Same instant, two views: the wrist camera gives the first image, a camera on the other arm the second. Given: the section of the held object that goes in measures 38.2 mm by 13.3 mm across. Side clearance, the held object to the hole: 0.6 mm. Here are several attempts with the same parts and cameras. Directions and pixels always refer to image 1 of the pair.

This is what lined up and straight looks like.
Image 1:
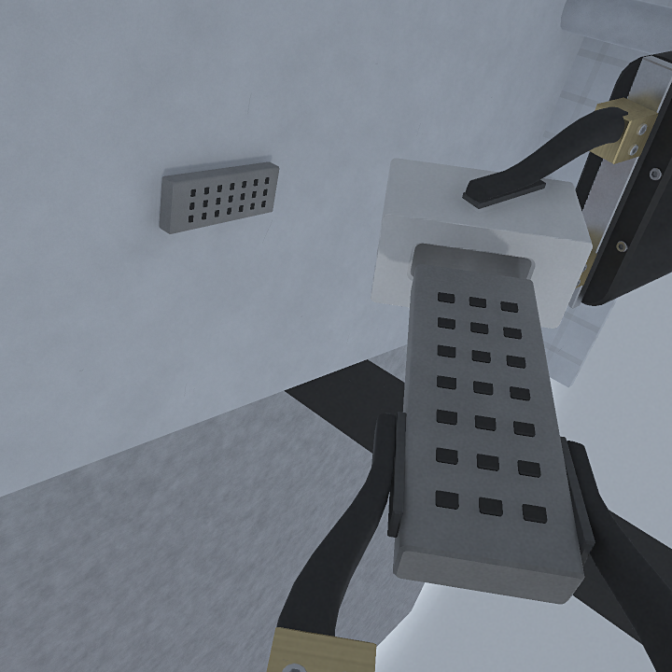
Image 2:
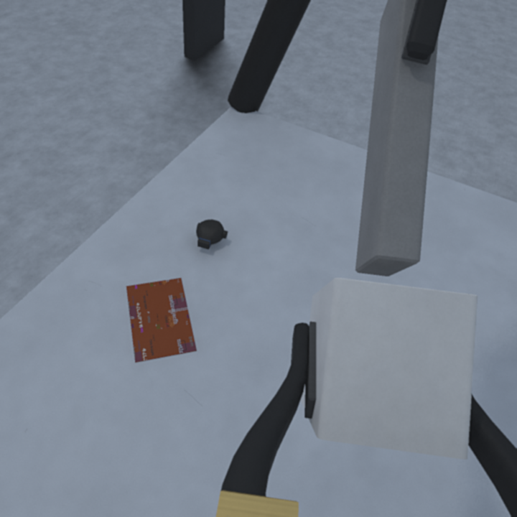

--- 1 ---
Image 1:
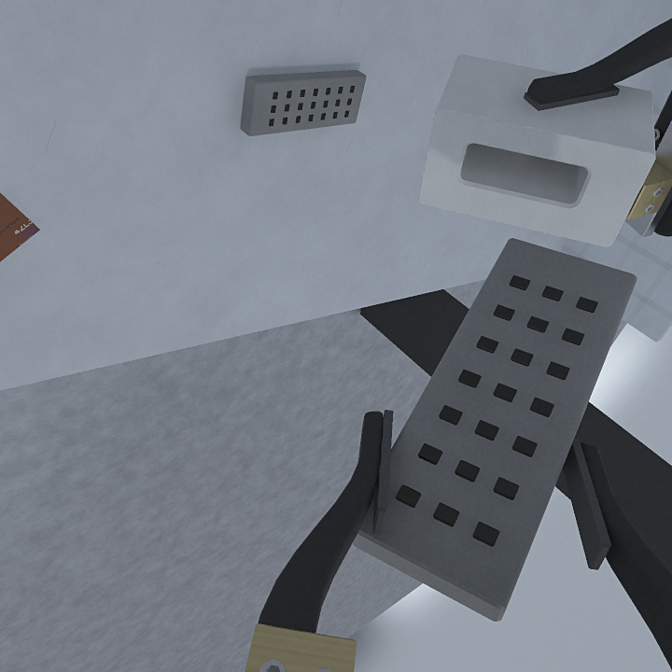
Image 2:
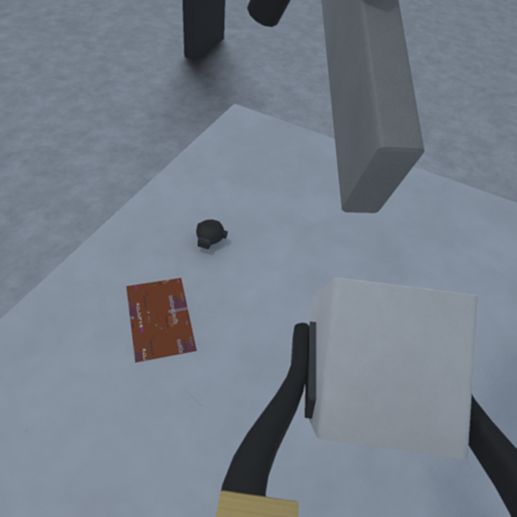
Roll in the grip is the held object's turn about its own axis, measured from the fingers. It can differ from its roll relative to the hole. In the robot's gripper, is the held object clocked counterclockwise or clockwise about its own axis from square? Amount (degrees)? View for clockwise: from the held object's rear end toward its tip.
counterclockwise, 10°

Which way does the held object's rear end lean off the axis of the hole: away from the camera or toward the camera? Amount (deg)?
away, 7°

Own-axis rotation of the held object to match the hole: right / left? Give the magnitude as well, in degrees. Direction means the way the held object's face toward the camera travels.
right, 7°

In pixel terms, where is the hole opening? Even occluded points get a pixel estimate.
(521, 175)
